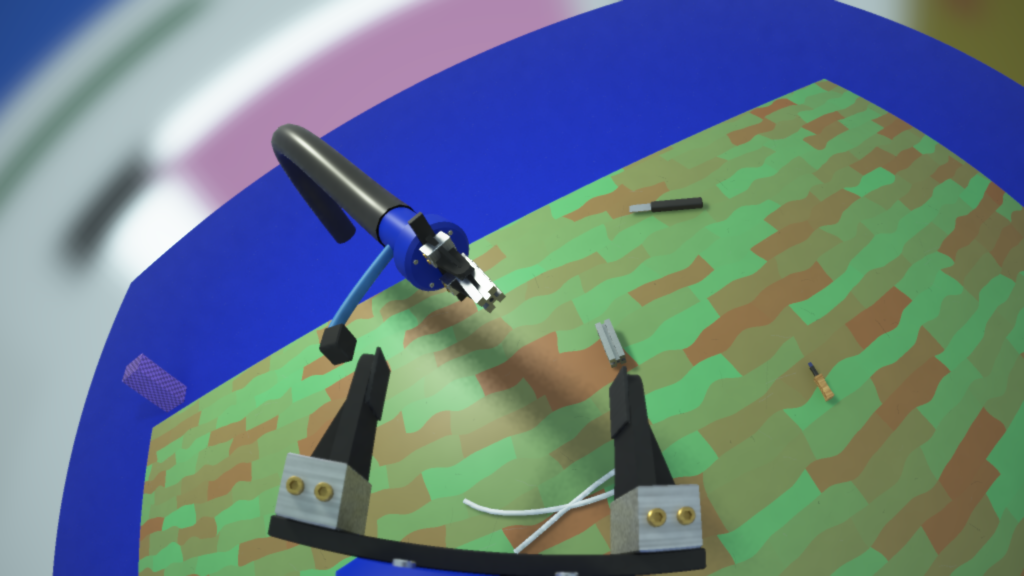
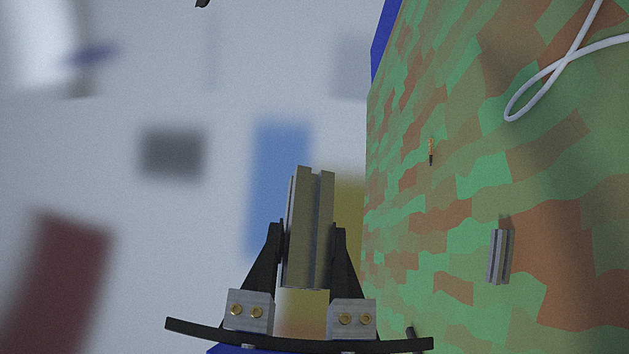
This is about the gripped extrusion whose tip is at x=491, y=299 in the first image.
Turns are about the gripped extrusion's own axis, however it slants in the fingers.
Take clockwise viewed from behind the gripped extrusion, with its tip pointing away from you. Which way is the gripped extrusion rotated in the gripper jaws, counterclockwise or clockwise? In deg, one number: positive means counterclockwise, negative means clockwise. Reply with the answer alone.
-15
